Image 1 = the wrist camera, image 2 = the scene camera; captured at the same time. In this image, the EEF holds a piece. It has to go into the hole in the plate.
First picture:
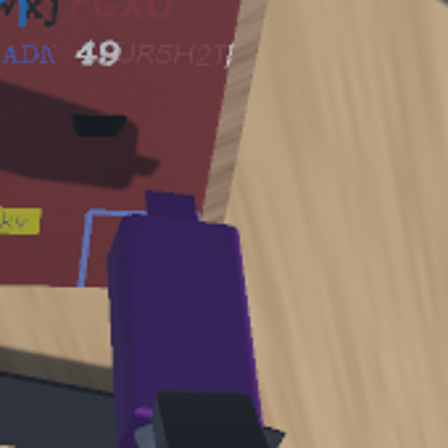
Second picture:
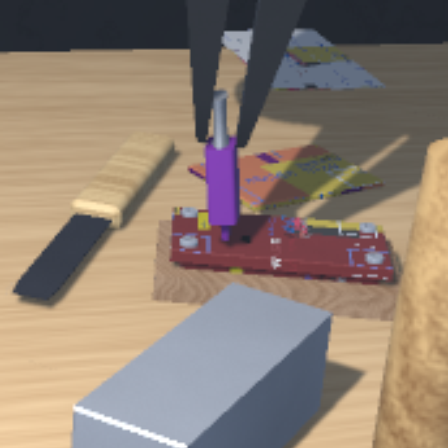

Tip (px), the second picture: x=225, y=237
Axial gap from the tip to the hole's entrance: 0.36 cm
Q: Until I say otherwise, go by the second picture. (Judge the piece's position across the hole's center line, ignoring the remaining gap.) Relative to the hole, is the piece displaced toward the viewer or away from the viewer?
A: Toward the viewer
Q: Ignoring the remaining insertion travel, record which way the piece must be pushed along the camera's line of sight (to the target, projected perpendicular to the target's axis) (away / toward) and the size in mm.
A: Away, 8.6 mm
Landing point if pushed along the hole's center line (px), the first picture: x=164, y=179
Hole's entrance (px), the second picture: x=246, y=239
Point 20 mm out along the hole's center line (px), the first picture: x=110, y=245
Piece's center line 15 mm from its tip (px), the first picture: x=177, y=304
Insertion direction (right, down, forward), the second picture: [-0.08, 0.91, 0.40]
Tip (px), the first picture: x=167, y=199
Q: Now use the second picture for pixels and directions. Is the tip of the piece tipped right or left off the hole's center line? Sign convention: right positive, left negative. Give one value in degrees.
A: 8
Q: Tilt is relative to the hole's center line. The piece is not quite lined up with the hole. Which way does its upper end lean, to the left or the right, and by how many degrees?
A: To the left, 8°
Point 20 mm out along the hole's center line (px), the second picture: x=252, y=182
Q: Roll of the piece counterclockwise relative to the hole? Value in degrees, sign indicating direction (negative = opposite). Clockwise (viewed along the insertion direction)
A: -7
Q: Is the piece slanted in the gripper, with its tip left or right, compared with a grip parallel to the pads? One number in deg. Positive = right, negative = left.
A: 11
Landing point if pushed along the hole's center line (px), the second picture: x=224, y=247
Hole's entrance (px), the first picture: x=97, y=125
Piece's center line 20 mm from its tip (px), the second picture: x=222, y=178
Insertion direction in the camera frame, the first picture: [0.02, -0.69, 0.72]
